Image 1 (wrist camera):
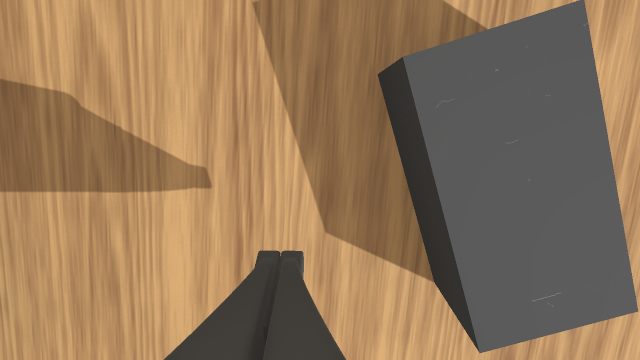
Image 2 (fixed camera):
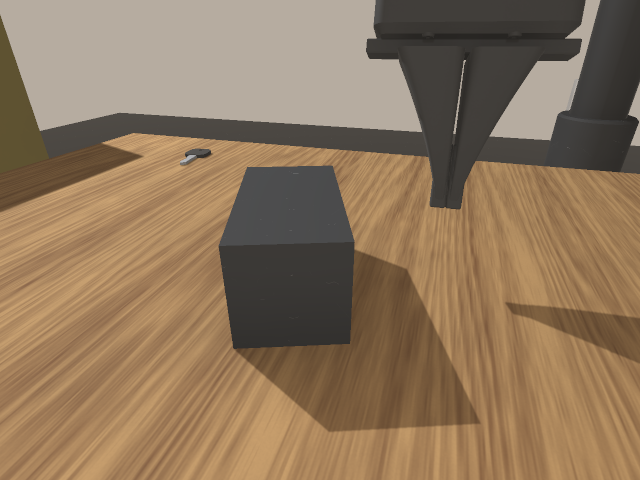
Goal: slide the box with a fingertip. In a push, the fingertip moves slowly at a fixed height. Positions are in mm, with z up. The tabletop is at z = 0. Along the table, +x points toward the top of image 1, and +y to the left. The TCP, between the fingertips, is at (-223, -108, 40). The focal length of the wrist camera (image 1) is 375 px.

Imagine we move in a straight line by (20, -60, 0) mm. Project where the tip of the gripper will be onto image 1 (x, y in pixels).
(475, 198)

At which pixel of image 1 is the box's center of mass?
(490, 176)

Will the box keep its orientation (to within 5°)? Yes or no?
Yes

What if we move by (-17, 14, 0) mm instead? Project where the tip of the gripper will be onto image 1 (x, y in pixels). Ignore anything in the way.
(239, 307)

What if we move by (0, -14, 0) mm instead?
(325, 260)

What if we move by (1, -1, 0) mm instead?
(284, 255)

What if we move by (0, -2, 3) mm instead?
(286, 263)

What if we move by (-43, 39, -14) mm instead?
(182, 352)

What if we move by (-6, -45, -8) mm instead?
(415, 266)
